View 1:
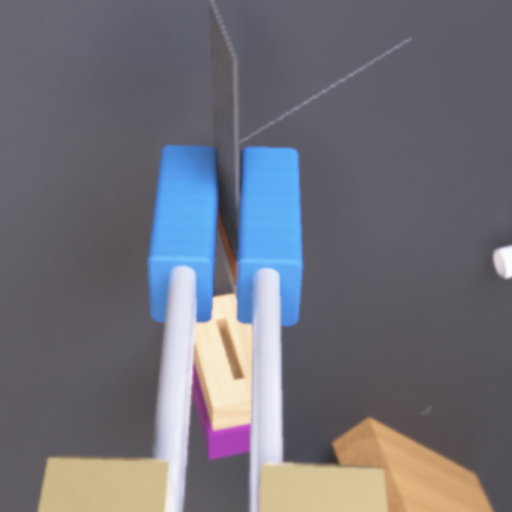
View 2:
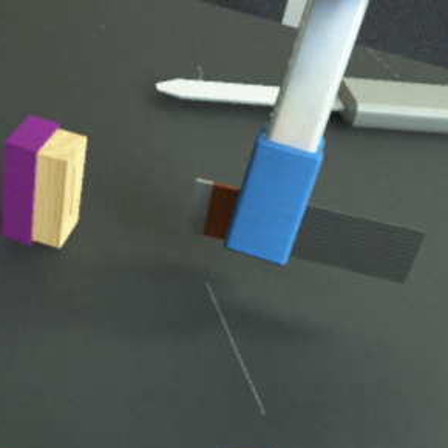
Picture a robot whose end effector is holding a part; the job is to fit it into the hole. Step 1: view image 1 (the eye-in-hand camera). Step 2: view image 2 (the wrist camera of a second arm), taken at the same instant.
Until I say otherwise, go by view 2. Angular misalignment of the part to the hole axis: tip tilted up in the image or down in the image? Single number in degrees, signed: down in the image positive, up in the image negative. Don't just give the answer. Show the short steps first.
Tip at [191, 205]
50 mm back along its center line: [406, 256]
If it were straight, that would be at [403, 267]
The difference has a component of 11.2 px up in the image
At about 4.43 px/mm, that's 11.2 / 4.43 = 2.5 mm
Its back end leans asin(2.5 / 50) = 3° that way, so its tip points down in the image
Answer: 3

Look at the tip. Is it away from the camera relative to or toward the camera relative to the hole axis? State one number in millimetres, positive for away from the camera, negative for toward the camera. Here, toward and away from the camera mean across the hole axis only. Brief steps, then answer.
View 2: tip at [191, 205], hole at [72, 193]
View 1: tip at [228, 267], hole at [229, 346]
Let g be the gap along the axis, d the offset away from view 2's camera, and s the offset downward in view 2
s ≈ -5.5 mm
In view 2 it looks 28.2 mm out along the axis: 0.97 g + 0.25 d = 28.2
In view 1 it looks -0.2 mm across the axis (right is positive): -0.93 d + 0.36 s = -0.2
Solving: g = 29.6 mm, d = -1.9 mm
Answer: -1.9

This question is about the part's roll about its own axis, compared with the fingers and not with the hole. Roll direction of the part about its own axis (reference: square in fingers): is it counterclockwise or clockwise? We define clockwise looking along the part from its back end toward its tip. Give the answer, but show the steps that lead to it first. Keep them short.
Across its tip, its midline runs from [187, 229] to [196, 179]
Square in the fingers, that would run from [185, 233] to [198, 176]
So it's rolled about 15° counterclockwise
Answer: counterclockwise

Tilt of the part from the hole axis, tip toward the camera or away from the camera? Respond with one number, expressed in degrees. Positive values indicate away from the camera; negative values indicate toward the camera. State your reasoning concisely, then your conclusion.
If it were straight, the part would be seen about 84° from end-on
It's seen about 85° from end-on
Its back end leans 85 - 84 = 1° away from the camera, so its tip points toward the camera
Answer: -1

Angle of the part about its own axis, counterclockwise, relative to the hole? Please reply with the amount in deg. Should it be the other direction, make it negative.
0

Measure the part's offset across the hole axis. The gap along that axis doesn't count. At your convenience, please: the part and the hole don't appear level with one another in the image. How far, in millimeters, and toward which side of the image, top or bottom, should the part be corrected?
Toward the bottom, 5.5 mm

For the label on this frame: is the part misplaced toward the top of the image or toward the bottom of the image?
Top
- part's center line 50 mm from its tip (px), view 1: [222, 37]
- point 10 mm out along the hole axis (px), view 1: [229, 314]
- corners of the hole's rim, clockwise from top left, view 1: [215, 317], [224, 316], [243, 377], [233, 379]
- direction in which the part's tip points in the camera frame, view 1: [0.03, 0.72, 0.69]
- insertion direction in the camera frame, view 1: [0.00, 0.75, 0.66]
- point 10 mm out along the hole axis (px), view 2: [110, 204]
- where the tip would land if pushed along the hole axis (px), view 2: [77, 171]
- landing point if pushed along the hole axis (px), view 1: [227, 370]
